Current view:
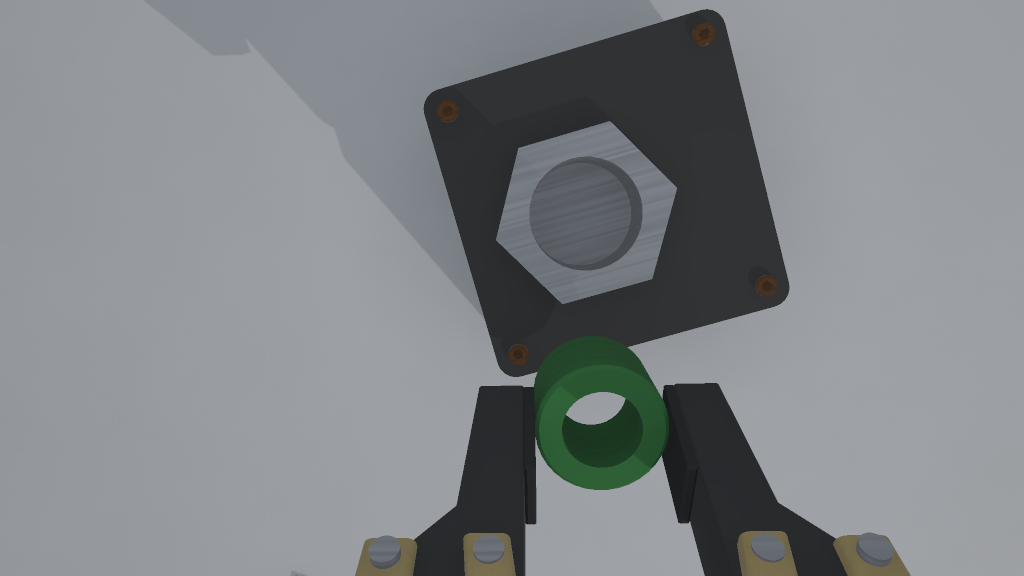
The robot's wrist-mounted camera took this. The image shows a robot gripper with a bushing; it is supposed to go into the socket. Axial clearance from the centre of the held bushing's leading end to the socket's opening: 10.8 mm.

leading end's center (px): (591, 391)
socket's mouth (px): (585, 214)
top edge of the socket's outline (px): (586, 156)
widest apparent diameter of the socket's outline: 114 px
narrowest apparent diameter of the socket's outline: 112 px
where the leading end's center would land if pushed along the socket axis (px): (587, 379)
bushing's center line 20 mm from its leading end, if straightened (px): (601, 420)
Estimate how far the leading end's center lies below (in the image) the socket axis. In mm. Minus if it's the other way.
39
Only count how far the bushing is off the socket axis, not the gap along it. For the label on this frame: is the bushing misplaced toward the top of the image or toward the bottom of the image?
Bottom
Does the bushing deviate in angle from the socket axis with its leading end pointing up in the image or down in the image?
up
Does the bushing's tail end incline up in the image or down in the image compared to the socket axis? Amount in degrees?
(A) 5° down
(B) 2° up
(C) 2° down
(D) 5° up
A
